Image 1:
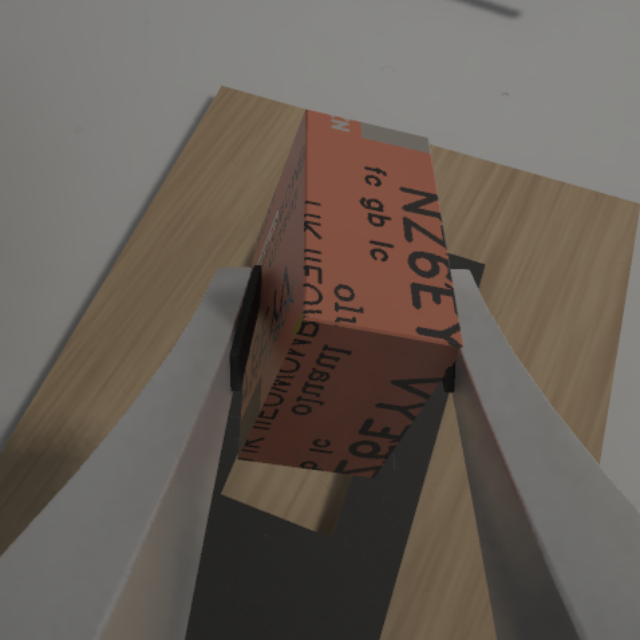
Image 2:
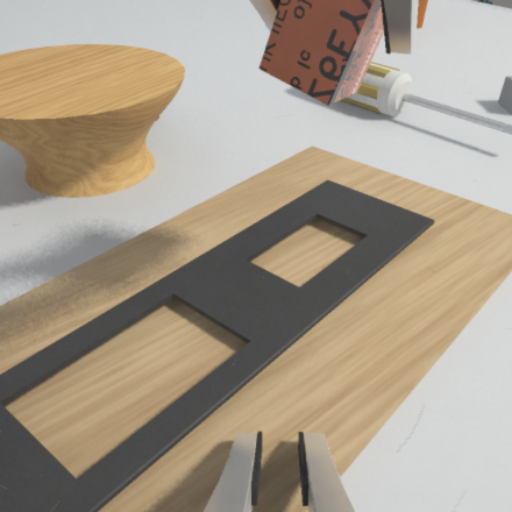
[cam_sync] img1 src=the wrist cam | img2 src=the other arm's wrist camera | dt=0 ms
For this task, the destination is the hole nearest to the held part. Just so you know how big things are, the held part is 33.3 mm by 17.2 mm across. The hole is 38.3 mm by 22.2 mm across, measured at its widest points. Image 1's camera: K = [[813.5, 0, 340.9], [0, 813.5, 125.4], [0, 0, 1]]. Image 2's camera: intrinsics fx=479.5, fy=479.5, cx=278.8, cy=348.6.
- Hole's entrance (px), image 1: (312, 415)
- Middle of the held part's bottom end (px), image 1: (307, 352)
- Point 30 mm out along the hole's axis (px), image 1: (307, 353)
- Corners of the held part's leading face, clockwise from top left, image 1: (253, 249), (361, 270), (373, 479), (237, 460)
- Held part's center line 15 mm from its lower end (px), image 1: (341, 284)
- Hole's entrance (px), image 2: (309, 246)
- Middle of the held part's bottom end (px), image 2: (313, 82)
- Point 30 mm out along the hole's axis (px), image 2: (314, 158)
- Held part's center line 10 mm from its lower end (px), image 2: (330, 37)
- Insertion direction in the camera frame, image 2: [-0.01, 0.70, 0.71]
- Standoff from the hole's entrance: 52.6 mm
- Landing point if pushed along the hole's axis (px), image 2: (302, 262)
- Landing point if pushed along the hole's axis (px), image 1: (316, 465)

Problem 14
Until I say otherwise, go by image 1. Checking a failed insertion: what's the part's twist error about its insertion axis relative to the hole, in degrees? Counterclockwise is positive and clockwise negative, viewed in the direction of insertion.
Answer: 19°

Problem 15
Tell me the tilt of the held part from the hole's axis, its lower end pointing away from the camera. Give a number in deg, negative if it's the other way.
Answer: -11

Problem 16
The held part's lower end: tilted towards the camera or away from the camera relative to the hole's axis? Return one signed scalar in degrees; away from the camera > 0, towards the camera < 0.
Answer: -11

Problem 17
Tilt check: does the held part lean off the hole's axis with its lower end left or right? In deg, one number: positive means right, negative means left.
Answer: -19

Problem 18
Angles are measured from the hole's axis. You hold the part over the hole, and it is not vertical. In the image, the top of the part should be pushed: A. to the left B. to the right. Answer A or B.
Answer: A

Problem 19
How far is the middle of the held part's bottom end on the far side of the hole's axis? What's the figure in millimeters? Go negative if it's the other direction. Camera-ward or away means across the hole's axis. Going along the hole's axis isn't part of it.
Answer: -9.4

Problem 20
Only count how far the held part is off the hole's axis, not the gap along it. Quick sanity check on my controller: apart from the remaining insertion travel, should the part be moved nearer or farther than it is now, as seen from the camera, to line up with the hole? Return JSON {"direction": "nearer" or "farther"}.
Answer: {"direction": "farther"}

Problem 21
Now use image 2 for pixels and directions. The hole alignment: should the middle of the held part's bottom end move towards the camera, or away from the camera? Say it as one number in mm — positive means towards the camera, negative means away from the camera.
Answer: -9.3
